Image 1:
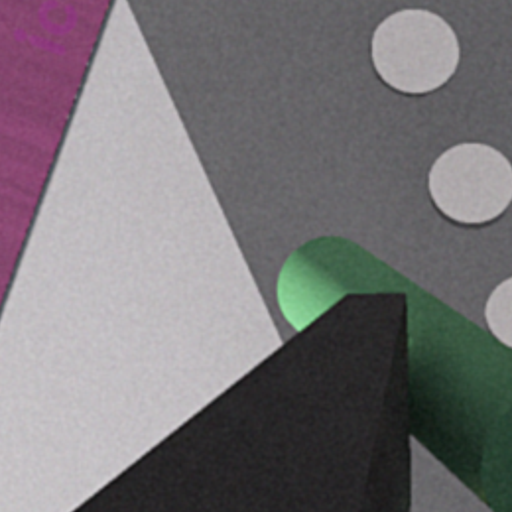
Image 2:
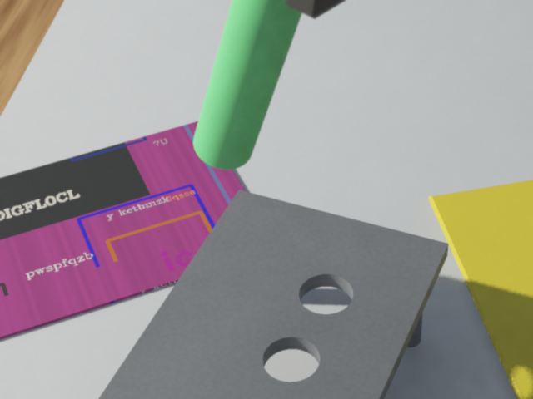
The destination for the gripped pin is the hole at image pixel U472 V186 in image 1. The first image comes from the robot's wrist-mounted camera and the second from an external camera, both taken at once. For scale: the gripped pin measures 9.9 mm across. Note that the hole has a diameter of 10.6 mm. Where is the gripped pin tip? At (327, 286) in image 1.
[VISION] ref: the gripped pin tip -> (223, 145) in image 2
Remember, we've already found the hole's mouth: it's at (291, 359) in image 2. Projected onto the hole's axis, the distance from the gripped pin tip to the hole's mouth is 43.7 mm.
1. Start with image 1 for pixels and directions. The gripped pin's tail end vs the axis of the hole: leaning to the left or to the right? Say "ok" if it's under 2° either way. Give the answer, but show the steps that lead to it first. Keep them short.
Tip at (327, 286)
50 mm back along its center line: (510, 431)
If it were straight, that would be at (263, 476)
The difference has a component of 244.7 px to the right
At about 14.14 px/mm, that's 244.7 / 14.14 = 17.3 mm
Its tail end leans asin(17.3 / 50) = 20° that way, so its tip points to the left
Answer: Right
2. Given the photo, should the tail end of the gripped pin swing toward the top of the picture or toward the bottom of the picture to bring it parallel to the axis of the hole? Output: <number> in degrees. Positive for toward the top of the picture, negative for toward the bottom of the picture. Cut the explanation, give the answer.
-2
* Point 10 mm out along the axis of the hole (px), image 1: (470, 205)
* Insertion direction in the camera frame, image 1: [0.00, -0.14, 0.99]
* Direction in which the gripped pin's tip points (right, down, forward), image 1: [-0.35, -0.09, 0.93]
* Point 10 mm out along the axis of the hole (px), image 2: (289, 322)
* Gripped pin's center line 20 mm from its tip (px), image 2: (248, 65)
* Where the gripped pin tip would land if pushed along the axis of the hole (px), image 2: (241, 321)
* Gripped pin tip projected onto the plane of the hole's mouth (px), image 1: (360, 189)
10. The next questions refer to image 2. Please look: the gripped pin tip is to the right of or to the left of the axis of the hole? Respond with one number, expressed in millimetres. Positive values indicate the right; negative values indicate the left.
-8.7
